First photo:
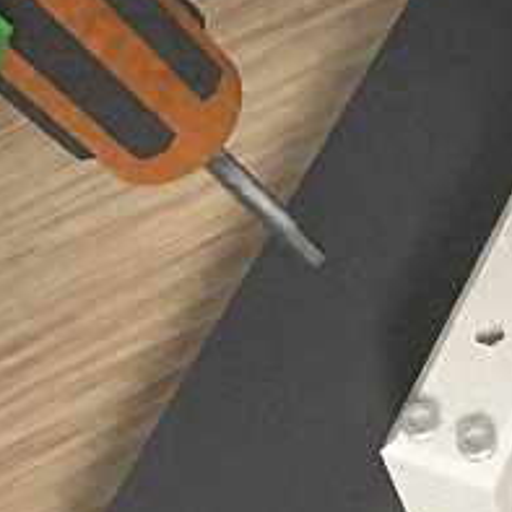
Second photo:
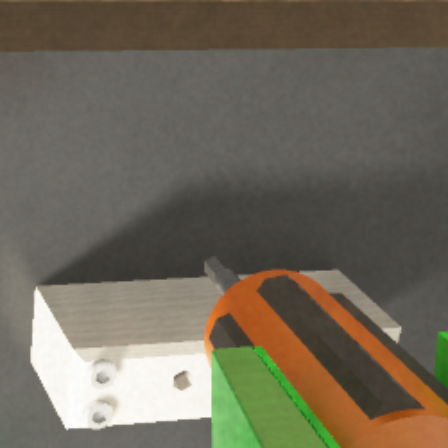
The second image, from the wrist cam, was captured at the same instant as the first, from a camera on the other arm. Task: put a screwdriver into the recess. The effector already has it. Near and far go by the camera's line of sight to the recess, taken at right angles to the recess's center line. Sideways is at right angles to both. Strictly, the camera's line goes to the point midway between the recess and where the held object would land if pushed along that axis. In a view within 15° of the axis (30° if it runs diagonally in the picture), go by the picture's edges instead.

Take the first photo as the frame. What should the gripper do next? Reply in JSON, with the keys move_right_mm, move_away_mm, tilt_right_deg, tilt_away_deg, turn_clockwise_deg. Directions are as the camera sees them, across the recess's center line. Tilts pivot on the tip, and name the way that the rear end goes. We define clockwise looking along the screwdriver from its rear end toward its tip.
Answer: {"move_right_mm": 21.2, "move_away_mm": -18.1, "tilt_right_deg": 14, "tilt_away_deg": 2, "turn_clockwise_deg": 5}

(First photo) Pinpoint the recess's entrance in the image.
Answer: (489, 332)

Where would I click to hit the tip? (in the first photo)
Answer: (314, 256)

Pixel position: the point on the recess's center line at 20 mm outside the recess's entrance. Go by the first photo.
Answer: (472, 262)

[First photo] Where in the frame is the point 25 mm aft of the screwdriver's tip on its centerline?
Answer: (234, 178)

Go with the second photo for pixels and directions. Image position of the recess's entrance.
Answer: (183, 380)

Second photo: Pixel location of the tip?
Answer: (213, 265)

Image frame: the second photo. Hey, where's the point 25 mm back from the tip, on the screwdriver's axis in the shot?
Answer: (245, 303)

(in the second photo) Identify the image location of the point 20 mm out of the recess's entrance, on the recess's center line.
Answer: (220, 431)

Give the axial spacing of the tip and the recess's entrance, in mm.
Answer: 7.0

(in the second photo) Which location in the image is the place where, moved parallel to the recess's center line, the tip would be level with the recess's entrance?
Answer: (200, 250)

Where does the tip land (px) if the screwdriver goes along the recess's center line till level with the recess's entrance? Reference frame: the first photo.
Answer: (324, 280)

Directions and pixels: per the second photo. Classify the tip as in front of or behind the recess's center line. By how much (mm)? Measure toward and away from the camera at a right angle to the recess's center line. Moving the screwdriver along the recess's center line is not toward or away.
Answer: 21.3 mm in front

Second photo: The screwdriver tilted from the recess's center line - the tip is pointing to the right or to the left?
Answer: Right

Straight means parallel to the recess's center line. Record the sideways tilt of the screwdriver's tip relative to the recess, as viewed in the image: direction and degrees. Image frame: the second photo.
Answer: Right, 2°
